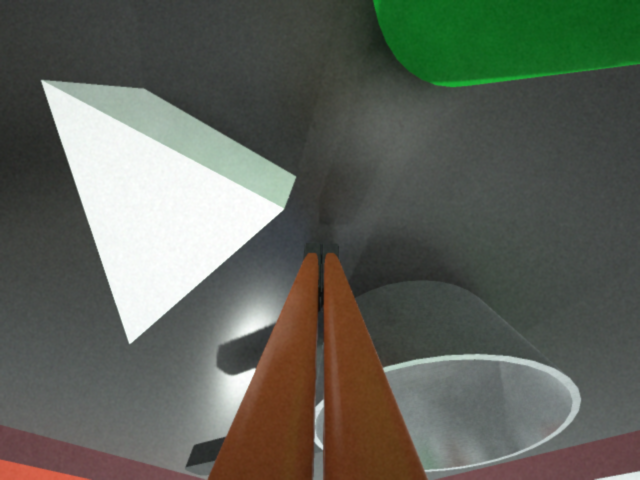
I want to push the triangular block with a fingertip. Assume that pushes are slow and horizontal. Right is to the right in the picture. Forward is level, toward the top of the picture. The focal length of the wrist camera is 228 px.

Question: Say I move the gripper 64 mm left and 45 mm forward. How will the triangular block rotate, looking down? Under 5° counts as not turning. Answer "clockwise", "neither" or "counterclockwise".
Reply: counterclockwise
